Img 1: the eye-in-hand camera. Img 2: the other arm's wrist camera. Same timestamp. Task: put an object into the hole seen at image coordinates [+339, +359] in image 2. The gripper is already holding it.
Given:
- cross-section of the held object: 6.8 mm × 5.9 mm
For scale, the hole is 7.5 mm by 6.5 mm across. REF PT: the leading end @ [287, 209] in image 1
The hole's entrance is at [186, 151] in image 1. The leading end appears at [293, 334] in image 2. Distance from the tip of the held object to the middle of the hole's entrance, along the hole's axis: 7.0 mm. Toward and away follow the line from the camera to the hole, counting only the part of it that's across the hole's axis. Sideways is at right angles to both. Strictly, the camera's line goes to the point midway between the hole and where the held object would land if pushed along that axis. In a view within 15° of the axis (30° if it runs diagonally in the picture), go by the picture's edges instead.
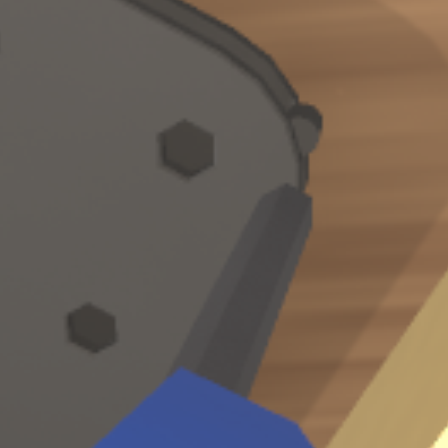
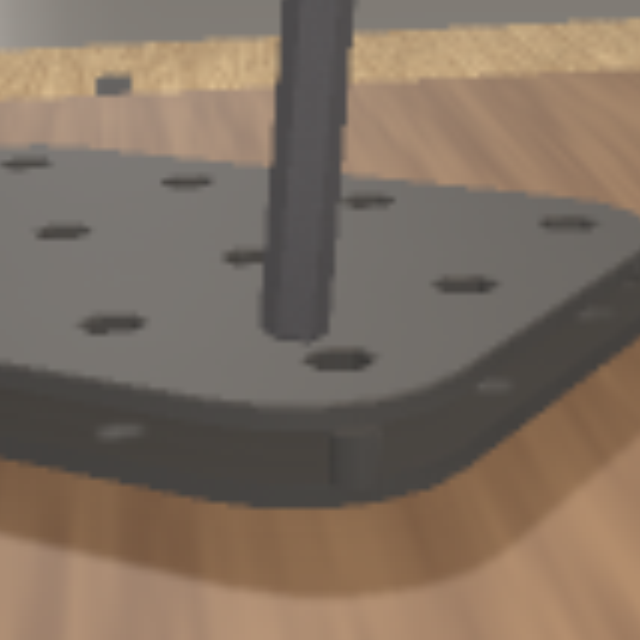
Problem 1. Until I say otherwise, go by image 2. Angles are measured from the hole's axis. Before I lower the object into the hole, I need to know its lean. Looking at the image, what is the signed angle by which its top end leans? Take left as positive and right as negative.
-5.9°
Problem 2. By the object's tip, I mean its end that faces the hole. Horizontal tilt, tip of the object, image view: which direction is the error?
Left
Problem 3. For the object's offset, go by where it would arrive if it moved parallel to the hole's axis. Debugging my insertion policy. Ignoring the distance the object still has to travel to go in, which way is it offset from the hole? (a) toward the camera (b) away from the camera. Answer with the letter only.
a
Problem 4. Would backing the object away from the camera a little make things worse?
No
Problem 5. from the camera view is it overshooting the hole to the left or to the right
to the left
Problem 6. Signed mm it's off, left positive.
4.5 mm
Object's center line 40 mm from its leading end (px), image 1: [226, 346]
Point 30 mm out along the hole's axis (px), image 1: [131, 257]
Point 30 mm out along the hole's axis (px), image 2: [331, 75]
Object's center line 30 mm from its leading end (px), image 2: [316, 29]
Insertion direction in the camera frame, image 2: [0.04, 0.97, 0.22]
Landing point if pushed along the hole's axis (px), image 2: [296, 402]
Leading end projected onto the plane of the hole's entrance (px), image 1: [294, 187]
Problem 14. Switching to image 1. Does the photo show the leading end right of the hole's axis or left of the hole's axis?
Right
